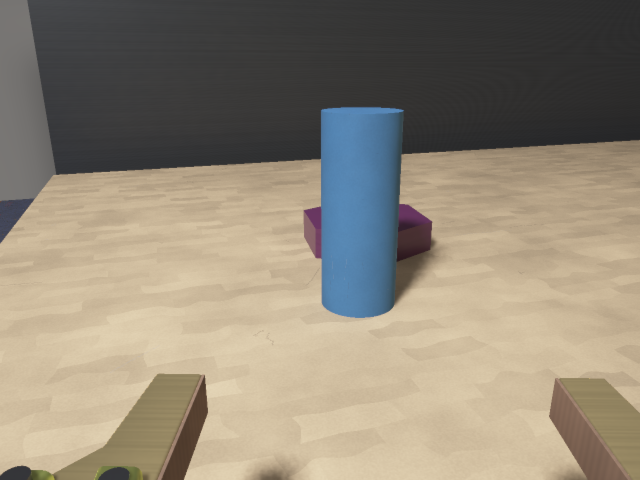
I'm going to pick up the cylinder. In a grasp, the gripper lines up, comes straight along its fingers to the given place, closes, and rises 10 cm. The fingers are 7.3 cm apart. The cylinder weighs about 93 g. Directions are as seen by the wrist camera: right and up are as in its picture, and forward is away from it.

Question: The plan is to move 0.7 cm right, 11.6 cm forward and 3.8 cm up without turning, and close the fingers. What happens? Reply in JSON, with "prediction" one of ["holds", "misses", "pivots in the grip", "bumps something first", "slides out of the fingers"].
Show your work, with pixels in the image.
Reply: Open fingertips: (281, 227) and (448, 228)
Their height above the table: 4.7 cm
Way in: clear.
Between the pads: nothing. They close 0.6 cm short of it.
Answer: {"prediction": "misses"}

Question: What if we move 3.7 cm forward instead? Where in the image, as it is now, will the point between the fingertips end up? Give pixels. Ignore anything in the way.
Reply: (363, 356)

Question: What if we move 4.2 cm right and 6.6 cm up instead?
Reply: (576, 84)
